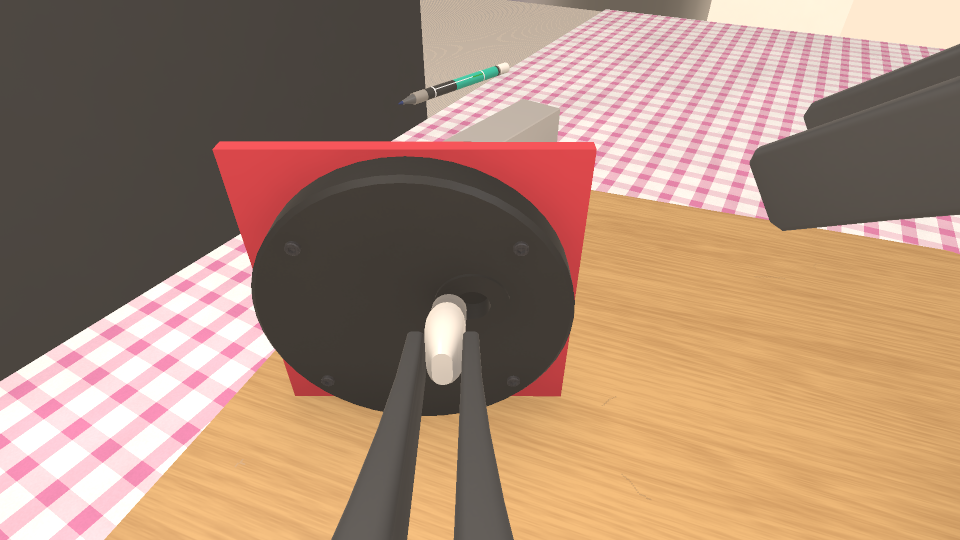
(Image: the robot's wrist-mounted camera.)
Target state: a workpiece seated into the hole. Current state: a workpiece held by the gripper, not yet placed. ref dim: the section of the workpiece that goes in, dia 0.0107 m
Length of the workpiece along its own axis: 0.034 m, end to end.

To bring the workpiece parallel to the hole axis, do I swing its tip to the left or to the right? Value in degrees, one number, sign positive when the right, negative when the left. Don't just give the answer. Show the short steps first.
Tip at (449, 306)
30 mm back along its center line: (443, 360)
If it were straight, that would be at (444, 382)
The difference has a component of 1.6 px to the left
At about 3.82 px/mm, that's 1.6 / 3.82 = 0.4 mm
Its back end leans asin(0.4 / 30) = 1° that way, so its tip points to the right
Final answer: -1
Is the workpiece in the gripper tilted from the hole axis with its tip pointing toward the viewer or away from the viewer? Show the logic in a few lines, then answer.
If it were straight, the workpiece would be seen about 42° from end-on
It's seen about 28° from end-on
Its back end leans 42 - 28 = 14° toward the viewer, so its tip points away from the viewer
Final answer: Away
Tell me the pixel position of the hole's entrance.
(472, 305)
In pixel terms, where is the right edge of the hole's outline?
(490, 306)
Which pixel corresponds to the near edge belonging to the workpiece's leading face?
(450, 294)
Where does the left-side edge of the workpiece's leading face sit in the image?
(435, 306)
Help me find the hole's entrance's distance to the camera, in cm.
16.7 cm
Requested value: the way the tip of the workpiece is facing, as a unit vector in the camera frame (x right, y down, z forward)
[0.00, -0.40, 0.92]
